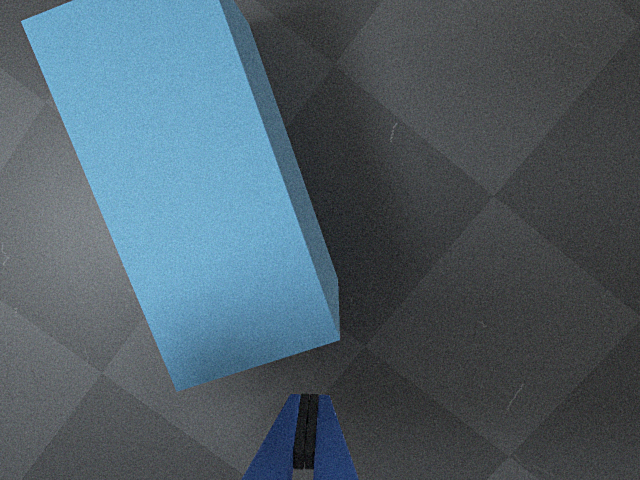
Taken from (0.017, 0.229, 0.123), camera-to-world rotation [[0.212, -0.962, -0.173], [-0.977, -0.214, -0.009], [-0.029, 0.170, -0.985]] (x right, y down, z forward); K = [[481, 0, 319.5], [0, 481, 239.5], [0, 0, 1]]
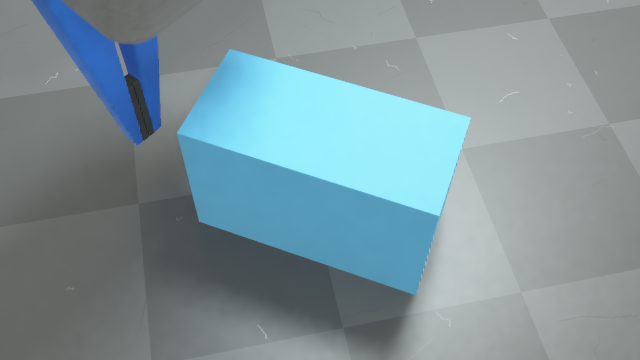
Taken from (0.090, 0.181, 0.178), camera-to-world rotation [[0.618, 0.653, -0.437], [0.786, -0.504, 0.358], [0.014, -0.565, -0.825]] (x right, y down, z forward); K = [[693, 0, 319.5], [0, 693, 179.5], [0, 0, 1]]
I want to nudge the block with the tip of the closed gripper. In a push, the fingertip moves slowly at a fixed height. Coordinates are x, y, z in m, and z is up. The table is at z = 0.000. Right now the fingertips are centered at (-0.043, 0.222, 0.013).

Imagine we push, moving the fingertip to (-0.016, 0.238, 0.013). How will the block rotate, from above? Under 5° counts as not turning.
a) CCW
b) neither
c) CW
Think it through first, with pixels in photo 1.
The push goes from (309, 401) to (265, 283).
In photo 1, it goes mostly up.
The center of mass is at (217, 181). Projected to the push's height, it's at (226, 179).
The push's line passes through the center of mass.
Pushing up, through the center of mass, slides it with almost no turn.
Answer: b
